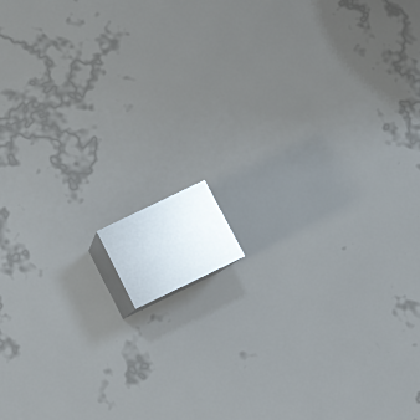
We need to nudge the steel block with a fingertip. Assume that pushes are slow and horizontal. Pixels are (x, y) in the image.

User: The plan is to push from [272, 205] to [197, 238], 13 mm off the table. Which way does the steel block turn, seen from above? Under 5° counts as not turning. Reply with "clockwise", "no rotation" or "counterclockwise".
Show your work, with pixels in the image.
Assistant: In the image, it goes mostly left.
The center of mass is at [161, 253].
The push's line passes through the center of mass.
Pushing left, through the center of mass, slides it with almost no turn.
Answer: no rotation
